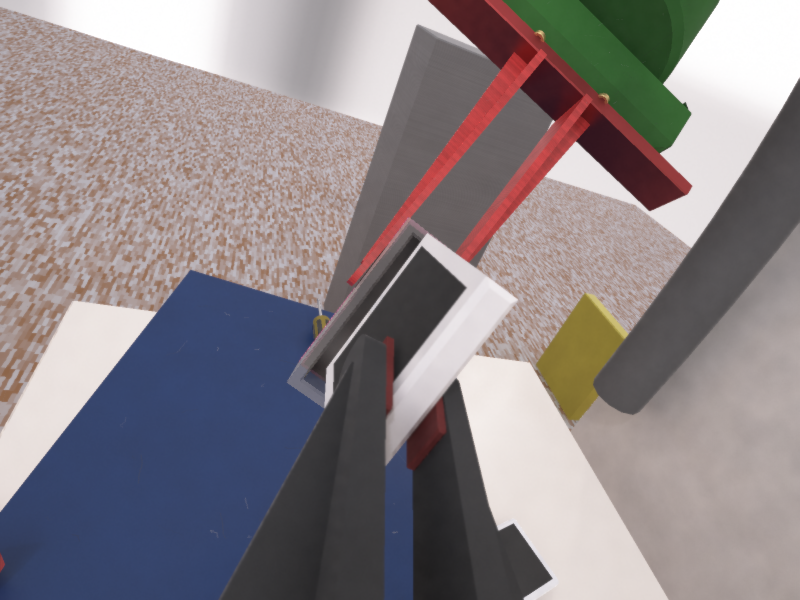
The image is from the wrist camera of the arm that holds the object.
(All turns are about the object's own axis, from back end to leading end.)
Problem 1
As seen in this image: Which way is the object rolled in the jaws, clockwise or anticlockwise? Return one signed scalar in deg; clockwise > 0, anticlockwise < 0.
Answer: 8
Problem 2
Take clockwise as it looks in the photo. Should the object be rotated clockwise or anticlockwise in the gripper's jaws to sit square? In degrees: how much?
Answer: 8 degrees anticlockwise
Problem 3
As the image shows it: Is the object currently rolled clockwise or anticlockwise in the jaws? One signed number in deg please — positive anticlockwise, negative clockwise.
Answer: -8
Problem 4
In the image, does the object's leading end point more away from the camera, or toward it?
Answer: Away
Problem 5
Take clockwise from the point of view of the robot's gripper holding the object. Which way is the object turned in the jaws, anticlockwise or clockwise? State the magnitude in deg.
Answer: 8 degrees clockwise
